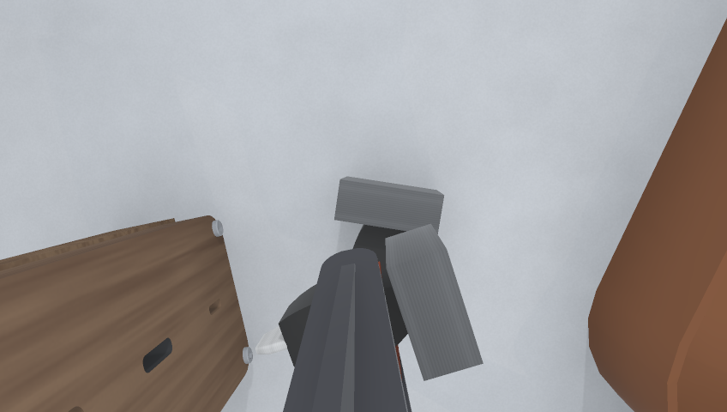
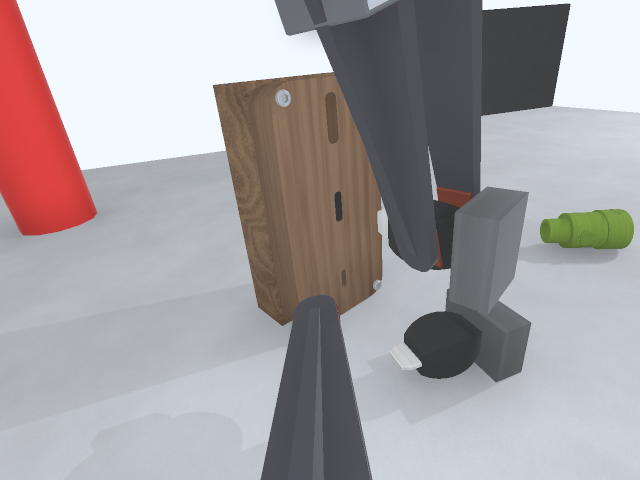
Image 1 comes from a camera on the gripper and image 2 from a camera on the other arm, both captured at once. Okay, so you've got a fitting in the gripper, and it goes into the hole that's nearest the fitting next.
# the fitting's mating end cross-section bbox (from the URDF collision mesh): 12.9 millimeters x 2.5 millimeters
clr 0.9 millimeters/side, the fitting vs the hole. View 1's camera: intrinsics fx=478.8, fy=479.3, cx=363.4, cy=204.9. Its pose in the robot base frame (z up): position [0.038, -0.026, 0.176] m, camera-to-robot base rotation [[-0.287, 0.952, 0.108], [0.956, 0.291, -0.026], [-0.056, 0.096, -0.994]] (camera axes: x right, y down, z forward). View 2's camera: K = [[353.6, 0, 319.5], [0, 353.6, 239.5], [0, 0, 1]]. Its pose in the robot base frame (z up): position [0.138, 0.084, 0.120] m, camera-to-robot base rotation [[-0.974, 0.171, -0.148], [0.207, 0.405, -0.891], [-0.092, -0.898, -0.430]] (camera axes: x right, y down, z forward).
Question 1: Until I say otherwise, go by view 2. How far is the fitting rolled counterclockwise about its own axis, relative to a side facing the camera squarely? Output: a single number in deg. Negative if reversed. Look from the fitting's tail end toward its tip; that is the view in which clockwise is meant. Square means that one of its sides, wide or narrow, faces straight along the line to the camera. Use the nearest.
29

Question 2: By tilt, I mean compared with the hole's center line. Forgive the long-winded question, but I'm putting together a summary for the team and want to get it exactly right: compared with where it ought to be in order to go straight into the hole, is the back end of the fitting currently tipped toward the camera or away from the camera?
Away

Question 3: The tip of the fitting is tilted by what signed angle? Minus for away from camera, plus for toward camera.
+6°

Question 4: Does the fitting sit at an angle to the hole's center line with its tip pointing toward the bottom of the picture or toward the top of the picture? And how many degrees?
3° down

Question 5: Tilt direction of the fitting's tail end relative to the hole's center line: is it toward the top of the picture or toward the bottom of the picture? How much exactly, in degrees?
3° up

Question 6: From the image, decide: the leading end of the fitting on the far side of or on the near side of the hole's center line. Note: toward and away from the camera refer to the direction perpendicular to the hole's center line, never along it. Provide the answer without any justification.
Near side

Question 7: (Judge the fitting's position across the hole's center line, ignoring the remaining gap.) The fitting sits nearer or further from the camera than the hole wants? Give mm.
Nearer, 1.9 mm.

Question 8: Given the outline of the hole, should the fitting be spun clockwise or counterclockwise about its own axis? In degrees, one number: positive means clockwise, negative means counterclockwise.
1

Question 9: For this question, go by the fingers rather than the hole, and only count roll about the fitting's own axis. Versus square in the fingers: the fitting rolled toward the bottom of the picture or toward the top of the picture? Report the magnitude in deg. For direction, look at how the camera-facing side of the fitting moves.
16° up
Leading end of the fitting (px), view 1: (261, 344)
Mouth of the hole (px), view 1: (158, 354)
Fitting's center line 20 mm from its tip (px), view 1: (336, 320)
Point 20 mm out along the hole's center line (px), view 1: (234, 340)
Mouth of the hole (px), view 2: (338, 206)
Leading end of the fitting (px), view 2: (378, 221)
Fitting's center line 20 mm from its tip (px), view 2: (423, 232)
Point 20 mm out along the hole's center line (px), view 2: (370, 216)
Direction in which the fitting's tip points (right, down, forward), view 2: [-0.73, -0.24, 0.64]
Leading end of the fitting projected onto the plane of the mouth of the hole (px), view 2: (335, 207)
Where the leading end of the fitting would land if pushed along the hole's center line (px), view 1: (160, 362)
